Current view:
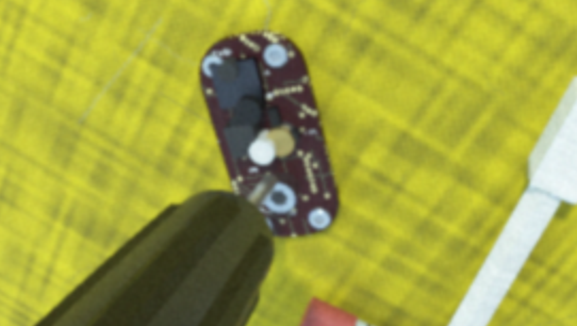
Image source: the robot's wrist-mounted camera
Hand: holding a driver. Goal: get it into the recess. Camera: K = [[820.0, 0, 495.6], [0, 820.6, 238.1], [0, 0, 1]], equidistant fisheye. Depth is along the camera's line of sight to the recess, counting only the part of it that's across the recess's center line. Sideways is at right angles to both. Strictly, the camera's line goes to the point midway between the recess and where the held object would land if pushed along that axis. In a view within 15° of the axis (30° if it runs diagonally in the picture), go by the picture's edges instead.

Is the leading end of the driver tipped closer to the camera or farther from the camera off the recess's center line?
farther
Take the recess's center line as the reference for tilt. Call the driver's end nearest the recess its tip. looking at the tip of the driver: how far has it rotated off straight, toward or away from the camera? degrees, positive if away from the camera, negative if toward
+17°
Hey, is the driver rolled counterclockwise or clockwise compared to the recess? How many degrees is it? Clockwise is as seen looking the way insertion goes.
Can't tell exactly from this view: probably between 38° clockwise and 1° clockwise. I'd look again from closer, or from another side.
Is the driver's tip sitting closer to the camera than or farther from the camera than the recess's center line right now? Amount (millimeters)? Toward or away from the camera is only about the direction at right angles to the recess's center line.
3.8 mm closer
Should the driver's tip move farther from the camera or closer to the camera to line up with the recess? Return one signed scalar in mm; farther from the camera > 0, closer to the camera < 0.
3.8
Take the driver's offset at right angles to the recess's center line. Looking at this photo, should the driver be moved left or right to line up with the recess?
It should be moved right.
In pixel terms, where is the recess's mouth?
(278, 198)
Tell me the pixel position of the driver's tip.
(271, 181)
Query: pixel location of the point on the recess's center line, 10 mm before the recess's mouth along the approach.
(268, 220)
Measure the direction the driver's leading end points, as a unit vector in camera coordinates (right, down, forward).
[-0.08, -0.29, 0.95]
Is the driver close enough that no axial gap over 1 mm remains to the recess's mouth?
yes
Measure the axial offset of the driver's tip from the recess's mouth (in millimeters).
0.6
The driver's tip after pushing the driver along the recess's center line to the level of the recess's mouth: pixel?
(271, 179)
